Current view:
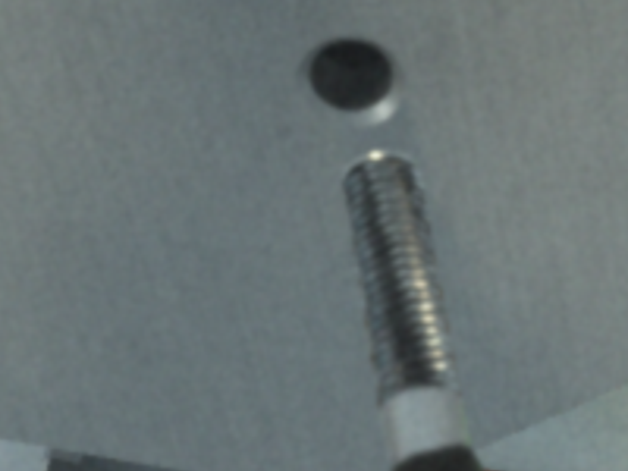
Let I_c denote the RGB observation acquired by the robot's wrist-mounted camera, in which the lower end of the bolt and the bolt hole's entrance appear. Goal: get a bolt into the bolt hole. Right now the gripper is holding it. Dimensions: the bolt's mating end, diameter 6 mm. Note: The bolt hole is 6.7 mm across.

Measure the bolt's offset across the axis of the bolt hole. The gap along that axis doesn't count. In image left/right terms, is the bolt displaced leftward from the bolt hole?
No
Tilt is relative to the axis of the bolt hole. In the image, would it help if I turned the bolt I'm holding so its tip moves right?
Yes
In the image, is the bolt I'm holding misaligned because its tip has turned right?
No
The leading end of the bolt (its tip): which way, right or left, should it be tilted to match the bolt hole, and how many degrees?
Right, 11.7°
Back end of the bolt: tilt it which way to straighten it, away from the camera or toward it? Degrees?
Toward the camera, 19.1°
